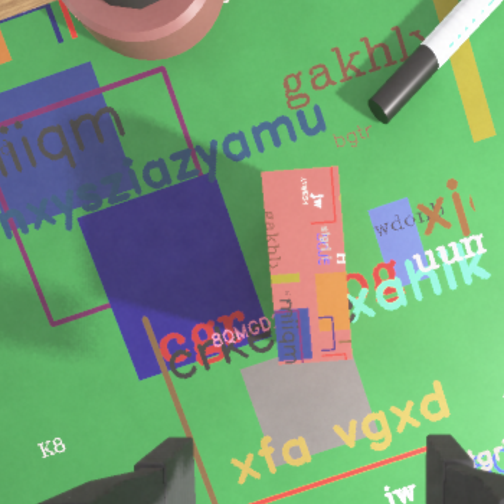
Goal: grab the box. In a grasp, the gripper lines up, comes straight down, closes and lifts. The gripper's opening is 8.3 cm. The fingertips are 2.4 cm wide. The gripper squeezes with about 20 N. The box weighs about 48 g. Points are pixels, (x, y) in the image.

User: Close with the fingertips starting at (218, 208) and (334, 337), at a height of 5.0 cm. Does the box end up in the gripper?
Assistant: No.
